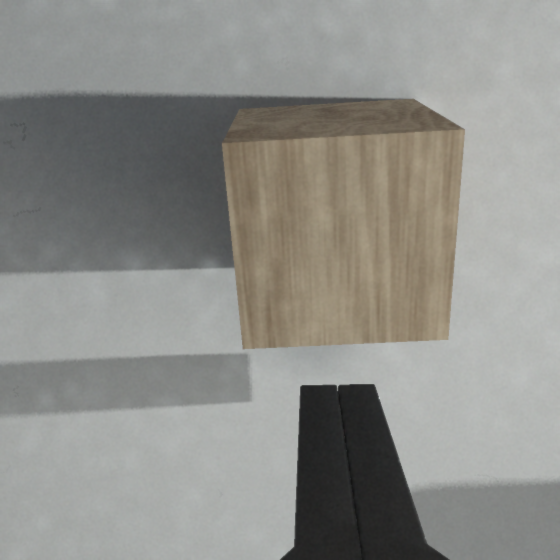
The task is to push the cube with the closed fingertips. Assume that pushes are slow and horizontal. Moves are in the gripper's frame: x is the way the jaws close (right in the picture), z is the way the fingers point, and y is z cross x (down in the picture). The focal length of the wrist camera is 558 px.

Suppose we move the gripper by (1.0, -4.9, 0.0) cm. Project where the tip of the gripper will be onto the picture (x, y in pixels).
(394, 200)

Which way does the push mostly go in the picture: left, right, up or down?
up

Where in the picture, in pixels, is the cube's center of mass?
(334, 214)

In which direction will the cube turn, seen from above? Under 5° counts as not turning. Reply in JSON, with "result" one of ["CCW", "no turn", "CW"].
{"result": "CCW"}

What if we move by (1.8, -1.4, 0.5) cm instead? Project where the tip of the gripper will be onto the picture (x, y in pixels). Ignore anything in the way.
(416, 342)

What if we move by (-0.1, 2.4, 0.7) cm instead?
(329, 470)
